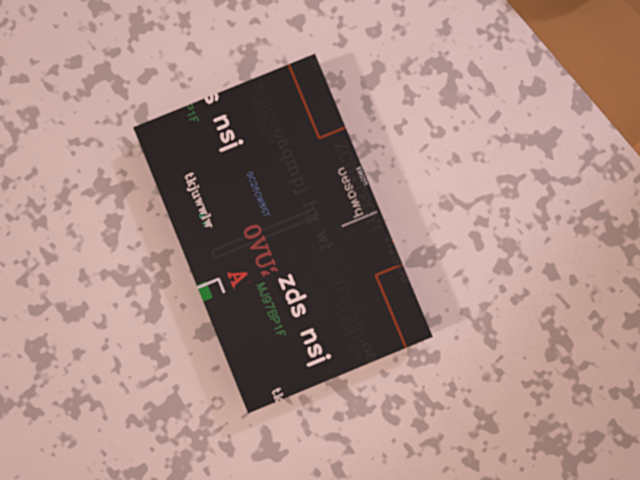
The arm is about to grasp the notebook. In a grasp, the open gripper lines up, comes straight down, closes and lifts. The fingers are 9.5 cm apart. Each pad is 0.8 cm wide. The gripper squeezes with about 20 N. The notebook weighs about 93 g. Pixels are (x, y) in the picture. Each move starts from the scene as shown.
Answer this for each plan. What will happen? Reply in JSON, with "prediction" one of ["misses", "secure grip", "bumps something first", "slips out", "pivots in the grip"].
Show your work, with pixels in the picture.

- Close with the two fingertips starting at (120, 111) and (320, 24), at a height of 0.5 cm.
Way in: clear.
Between the pads: nothing. They close 0.8 cm to the side of it.
Answer: {"prediction": "misses"}

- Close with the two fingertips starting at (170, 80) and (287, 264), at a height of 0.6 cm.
Way in: a finger hits the notebook at (293, 261).
Answer: {"prediction": "bumps something first"}

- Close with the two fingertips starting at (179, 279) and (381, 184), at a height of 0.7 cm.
Way in: clear.
The fingers overlap it by 0.4 cm from their tips.
Width at the pads: 8.2 cm
Once gripped, the pads press on it head-on.
Weight: about 93 g
Center of mass: (283, 231), 0.2 cm horizontally from the middle of where it's gripped
The pads can hold that.
Answer: {"prediction": "secure grip"}
